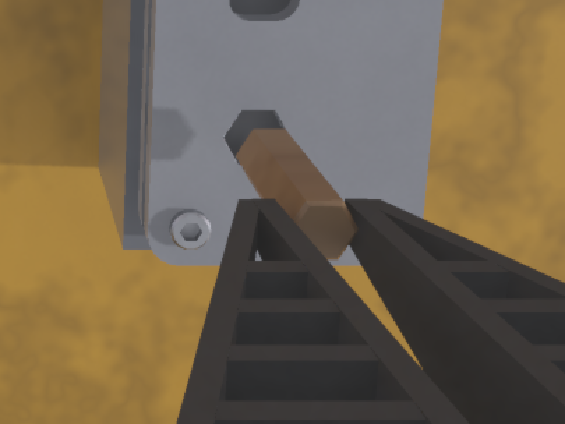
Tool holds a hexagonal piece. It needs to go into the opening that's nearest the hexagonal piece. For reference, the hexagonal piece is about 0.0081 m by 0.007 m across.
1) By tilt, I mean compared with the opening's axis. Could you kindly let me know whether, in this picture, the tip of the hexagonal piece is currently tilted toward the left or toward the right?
The tip is tilted toward the left.

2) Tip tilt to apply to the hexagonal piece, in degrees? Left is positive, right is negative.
-2°

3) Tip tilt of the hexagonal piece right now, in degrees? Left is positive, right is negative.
+2°
